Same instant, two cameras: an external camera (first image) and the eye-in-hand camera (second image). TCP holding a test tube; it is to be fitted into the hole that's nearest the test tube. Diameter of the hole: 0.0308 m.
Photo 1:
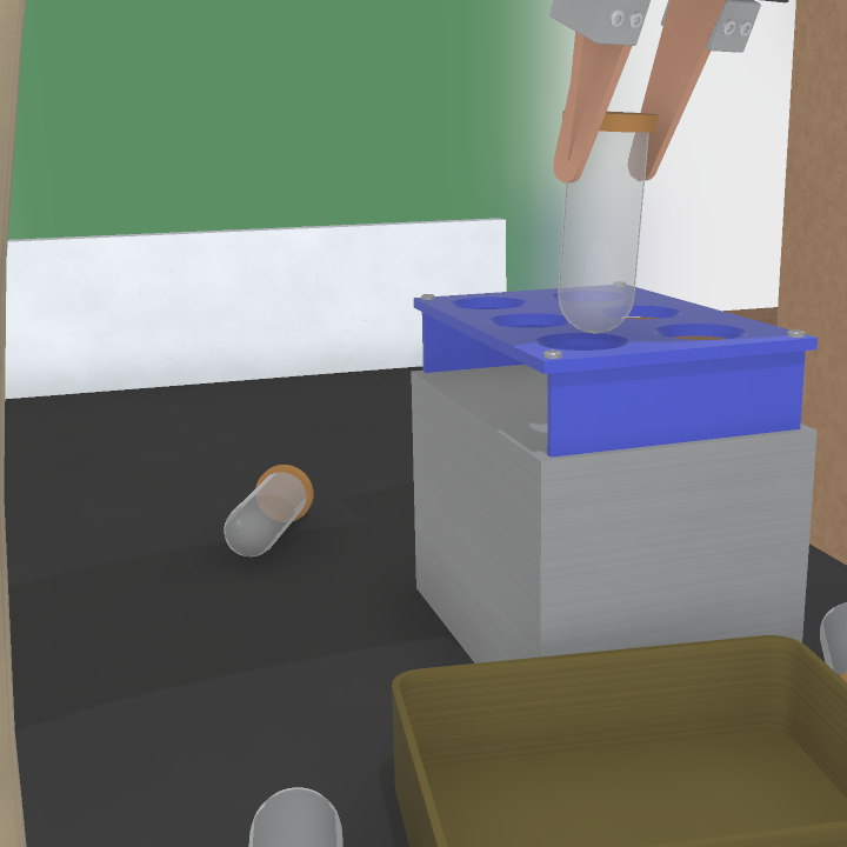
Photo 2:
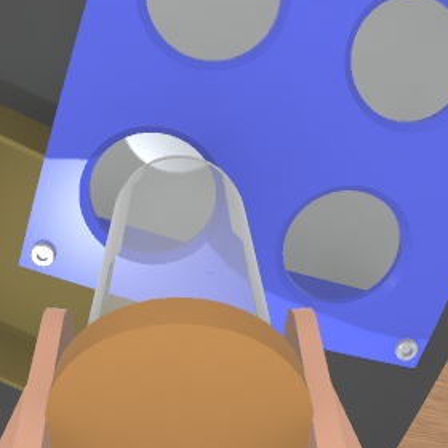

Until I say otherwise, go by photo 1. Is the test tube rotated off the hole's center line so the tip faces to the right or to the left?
left
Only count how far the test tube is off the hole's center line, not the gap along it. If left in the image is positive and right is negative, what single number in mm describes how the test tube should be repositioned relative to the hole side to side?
+4.0 mm
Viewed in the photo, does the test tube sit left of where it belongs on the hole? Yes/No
No
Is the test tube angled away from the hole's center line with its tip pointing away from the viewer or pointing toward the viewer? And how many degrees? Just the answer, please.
1.6° away
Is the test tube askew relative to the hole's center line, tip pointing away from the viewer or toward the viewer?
away
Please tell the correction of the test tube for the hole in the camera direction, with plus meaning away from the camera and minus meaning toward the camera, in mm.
-5.5 mm
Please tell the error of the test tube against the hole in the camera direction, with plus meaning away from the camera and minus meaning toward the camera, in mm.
+5.5 mm
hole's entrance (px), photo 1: (582, 341)
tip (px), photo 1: (593, 331)
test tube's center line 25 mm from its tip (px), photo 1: (598, 265)
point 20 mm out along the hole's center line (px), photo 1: (582, 287)
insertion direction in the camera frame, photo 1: [0.02, 0.97, 0.26]
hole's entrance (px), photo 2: (151, 197)
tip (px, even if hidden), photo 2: (179, 196)
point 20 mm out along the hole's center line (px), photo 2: (145, 228)
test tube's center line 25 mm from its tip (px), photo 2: (179, 244)
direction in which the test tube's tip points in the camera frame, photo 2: [0.00, -0.25, 0.97]
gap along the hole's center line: 0.26 cm
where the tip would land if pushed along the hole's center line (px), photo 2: (179, 192)
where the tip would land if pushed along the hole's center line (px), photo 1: (593, 338)
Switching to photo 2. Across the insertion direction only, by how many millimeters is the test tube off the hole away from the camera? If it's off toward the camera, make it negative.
-2.3 mm
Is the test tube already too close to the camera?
Yes
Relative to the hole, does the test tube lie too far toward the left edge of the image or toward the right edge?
It lies too far toward the right edge.
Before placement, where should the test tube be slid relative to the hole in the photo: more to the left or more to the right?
It should be slid more to the left.
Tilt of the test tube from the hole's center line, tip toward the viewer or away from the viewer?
toward
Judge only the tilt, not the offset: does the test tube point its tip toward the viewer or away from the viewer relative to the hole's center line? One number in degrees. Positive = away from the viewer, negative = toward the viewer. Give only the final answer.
-3.3
